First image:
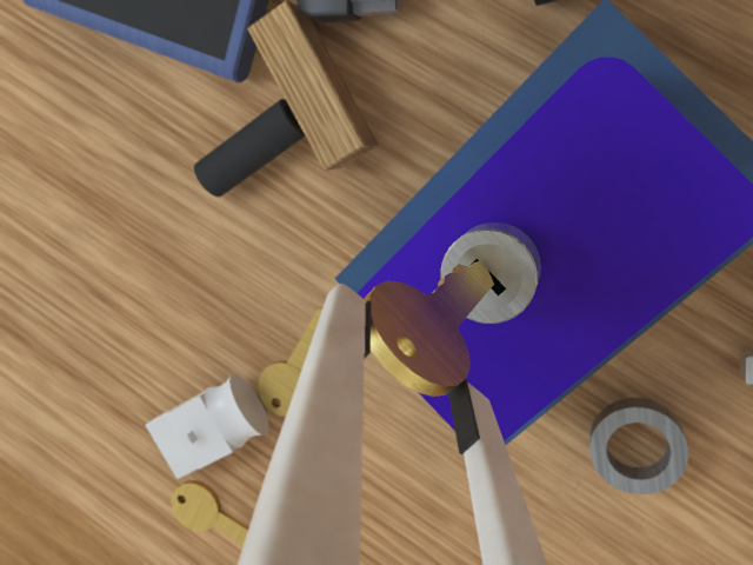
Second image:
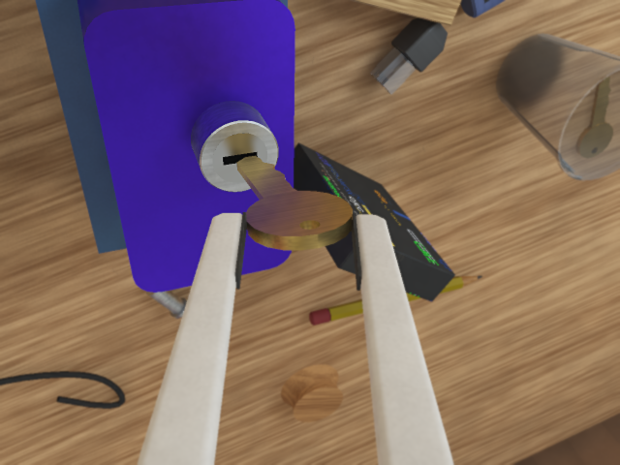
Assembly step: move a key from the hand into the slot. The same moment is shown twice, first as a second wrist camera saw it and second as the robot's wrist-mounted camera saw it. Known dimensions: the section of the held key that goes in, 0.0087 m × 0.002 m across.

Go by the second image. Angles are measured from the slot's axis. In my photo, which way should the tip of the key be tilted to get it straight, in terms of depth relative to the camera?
Toward the camera
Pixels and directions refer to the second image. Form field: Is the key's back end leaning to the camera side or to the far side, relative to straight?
The back end leans 10° to the camera side.
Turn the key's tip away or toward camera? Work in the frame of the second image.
toward
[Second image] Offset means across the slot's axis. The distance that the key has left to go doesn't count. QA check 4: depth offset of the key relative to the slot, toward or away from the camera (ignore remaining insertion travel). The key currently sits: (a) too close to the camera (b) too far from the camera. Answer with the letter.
b
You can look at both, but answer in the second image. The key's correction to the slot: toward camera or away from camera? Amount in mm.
Toward camera, 1.3 mm.
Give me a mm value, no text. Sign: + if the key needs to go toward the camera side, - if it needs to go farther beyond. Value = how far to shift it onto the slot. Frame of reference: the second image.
1.3
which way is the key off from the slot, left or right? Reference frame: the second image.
right
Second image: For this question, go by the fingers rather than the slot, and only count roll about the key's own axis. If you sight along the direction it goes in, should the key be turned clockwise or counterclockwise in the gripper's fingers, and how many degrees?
Clockwise, 4 degrees
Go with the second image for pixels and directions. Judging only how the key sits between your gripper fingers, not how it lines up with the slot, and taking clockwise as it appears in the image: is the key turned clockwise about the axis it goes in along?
No
